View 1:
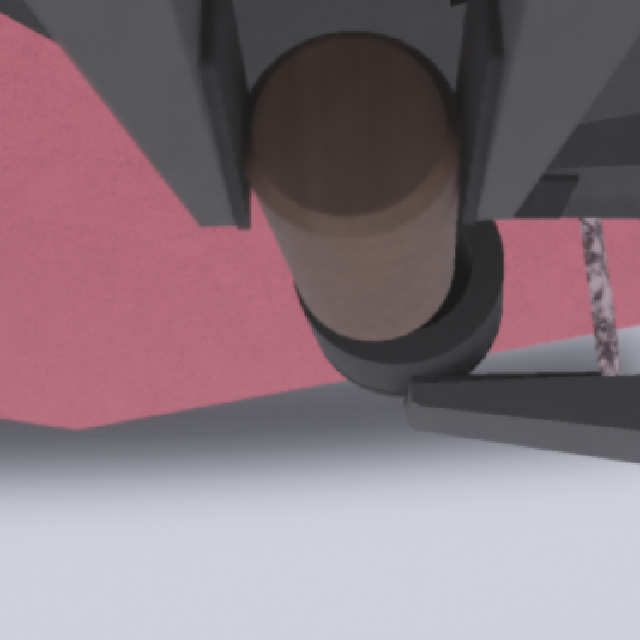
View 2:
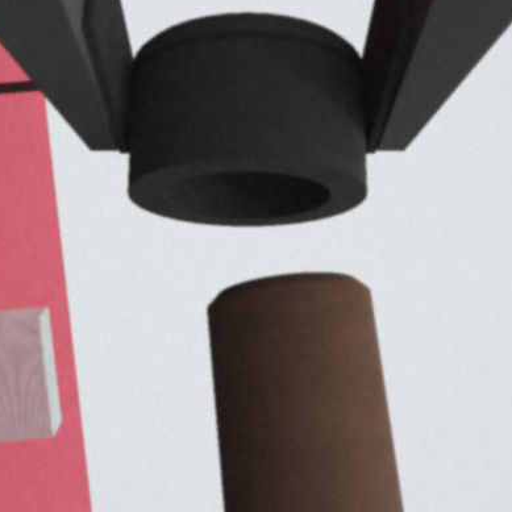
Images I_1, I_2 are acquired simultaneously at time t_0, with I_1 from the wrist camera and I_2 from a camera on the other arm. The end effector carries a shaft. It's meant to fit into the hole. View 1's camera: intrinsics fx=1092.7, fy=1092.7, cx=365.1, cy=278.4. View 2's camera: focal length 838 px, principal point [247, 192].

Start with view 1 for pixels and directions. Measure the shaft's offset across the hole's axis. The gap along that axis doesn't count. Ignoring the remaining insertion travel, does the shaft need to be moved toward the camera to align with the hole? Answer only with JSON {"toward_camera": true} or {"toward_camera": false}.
{"toward_camera": false}
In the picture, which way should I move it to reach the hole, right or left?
right
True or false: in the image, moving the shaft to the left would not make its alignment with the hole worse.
False
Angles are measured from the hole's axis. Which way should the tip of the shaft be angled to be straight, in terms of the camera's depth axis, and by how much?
Toward the camera, 6.0°
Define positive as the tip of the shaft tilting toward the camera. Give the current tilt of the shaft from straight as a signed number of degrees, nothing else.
-6.0
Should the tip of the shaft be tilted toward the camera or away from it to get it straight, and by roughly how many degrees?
Toward the camera, 6.0°
